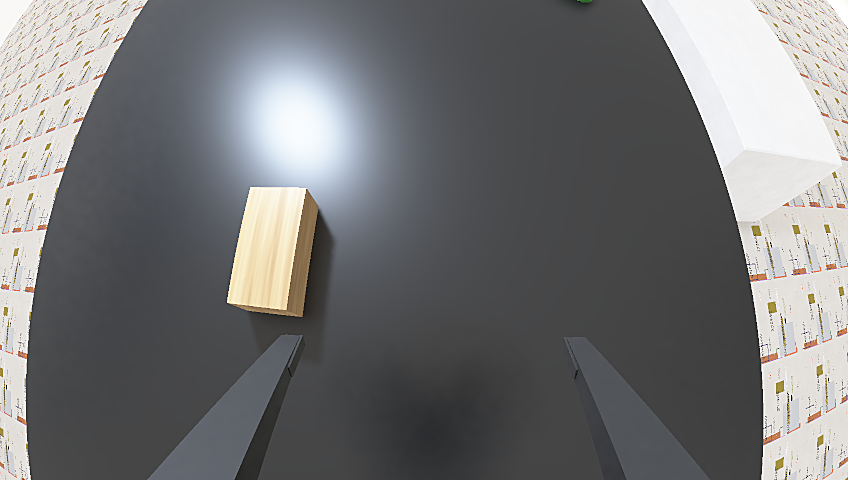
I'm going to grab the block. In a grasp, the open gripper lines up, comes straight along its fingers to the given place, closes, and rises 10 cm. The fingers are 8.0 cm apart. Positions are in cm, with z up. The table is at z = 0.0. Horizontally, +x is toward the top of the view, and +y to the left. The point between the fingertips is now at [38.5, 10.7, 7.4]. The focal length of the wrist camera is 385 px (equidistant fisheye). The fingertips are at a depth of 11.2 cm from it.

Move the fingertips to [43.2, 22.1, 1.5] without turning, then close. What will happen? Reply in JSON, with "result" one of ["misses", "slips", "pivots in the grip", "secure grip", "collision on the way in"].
{"result": "collision on the way in"}

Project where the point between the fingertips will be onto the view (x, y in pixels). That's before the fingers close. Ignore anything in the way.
[218, 252]

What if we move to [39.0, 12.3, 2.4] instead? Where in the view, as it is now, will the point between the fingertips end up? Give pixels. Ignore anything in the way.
[394, 340]

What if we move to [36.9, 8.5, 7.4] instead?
[507, 393]

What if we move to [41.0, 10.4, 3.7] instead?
[440, 288]

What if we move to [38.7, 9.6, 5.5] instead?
[463, 341]

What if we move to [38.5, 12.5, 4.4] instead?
[383, 349]

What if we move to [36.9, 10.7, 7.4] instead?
[433, 396]

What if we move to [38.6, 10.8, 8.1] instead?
[429, 339]
